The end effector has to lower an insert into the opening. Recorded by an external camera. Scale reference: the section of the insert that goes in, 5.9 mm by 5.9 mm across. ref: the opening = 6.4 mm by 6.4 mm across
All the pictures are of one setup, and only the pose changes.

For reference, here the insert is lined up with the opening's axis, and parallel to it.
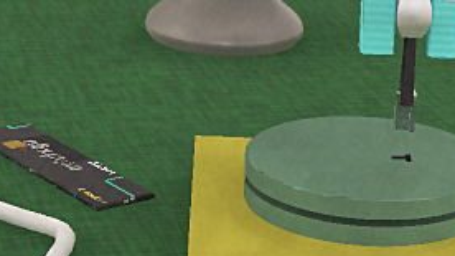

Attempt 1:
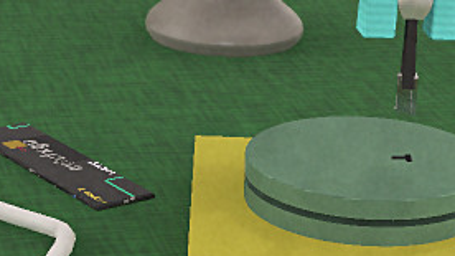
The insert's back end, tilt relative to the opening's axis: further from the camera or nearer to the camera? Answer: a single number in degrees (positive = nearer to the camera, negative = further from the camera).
0
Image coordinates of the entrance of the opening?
(401, 157)
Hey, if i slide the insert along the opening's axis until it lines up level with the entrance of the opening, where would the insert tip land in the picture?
(401, 157)
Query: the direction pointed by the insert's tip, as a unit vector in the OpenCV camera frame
[-0.07, 0.88, 0.47]
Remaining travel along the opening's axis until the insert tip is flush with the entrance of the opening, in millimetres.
15.0 mm

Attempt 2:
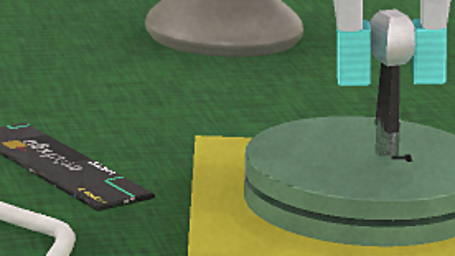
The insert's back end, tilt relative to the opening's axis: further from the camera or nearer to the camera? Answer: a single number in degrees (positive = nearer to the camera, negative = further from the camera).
2
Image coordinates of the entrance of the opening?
(401, 157)
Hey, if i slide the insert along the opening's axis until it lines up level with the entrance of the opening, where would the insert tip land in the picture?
(385, 157)
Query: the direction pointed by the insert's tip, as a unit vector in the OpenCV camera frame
[-0.06, 0.87, 0.50]
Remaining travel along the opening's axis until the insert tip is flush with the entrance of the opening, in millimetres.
1.1 mm

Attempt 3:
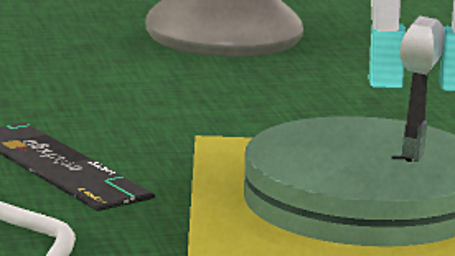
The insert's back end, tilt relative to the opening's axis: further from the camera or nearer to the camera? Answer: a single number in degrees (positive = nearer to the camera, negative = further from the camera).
7
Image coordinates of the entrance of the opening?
(401, 157)
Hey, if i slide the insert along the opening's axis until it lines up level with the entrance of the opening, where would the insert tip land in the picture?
(411, 158)
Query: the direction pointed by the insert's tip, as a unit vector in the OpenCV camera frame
[-0.09, 0.81, 0.57]
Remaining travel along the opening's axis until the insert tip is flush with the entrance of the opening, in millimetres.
0.6 mm

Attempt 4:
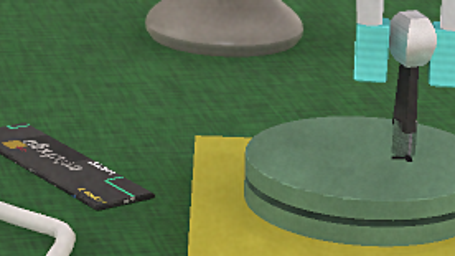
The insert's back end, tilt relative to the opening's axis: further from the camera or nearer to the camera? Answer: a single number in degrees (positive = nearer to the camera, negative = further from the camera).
4
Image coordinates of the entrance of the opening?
(401, 157)
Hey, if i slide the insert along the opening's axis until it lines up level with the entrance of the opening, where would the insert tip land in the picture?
(401, 157)
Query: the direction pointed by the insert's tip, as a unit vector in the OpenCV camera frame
[-0.08, 0.85, 0.52]
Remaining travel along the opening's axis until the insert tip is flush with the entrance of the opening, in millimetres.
1.4 mm

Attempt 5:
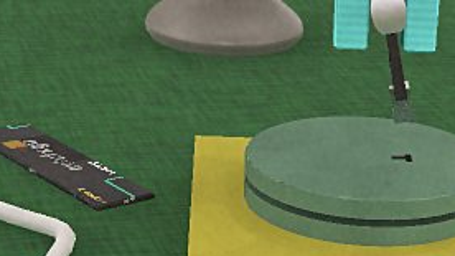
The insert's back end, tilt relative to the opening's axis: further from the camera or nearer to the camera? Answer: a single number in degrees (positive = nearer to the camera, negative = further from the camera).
5
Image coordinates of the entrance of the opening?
(401, 157)
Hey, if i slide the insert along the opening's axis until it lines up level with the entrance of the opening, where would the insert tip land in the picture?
(401, 157)
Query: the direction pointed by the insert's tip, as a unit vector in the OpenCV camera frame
[0.13, 0.83, 0.54]
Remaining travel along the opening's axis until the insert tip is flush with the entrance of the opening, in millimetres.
12.0 mm
